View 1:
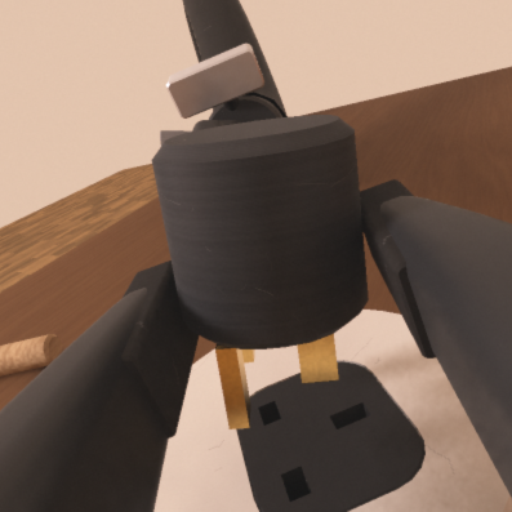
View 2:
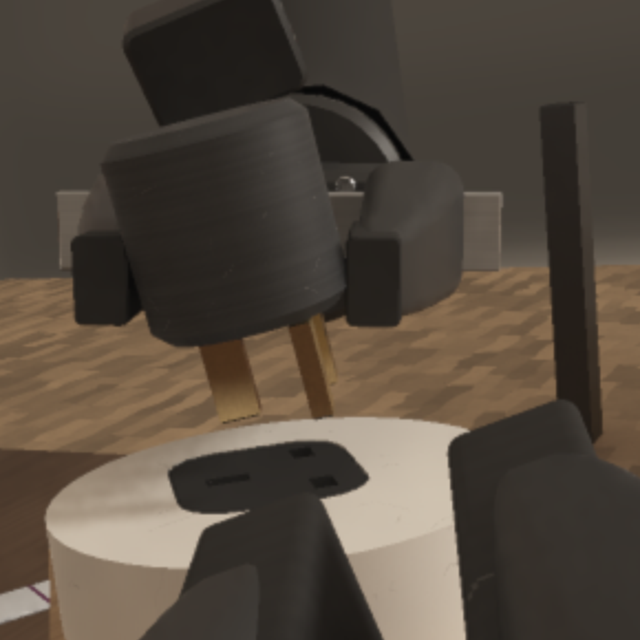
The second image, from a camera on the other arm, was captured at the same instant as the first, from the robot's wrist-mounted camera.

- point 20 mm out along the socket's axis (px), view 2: (253, 375)
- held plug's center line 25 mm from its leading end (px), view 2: (245, 285)
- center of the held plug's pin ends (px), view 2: (279, 408)
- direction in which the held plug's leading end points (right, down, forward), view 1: [0.14, 0.96, 0.25]
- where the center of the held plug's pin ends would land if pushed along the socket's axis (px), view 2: (286, 474)
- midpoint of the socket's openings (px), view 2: (265, 474)
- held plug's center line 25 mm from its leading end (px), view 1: (271, 278)
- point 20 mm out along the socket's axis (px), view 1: (297, 355)
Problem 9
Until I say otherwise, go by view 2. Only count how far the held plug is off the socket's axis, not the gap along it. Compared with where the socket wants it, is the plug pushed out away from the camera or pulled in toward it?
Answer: Pulled in
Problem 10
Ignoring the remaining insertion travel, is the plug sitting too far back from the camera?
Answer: No.
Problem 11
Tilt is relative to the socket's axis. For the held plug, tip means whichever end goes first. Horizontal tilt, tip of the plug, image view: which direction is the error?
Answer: Right
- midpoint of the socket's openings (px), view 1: (320, 428)
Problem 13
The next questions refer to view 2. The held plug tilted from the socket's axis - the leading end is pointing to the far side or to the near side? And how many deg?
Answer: far side, 1°
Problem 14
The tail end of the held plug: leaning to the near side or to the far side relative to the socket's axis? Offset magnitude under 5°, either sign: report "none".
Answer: none
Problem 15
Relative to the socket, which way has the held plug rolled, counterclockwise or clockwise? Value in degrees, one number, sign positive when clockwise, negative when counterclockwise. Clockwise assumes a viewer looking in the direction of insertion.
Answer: +15
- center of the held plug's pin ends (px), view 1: (286, 380)
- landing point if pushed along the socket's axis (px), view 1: (301, 427)
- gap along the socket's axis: 13.3 mm
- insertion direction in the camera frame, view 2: [0.09, 0.97, 0.24]
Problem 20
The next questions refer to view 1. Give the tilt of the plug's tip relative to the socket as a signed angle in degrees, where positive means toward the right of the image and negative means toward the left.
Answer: -9°
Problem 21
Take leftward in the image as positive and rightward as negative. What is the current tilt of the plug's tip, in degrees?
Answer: 9°
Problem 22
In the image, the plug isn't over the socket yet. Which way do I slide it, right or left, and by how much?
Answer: Right, 4.1 mm
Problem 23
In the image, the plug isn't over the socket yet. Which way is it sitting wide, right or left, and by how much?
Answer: Left, 4.1 mm
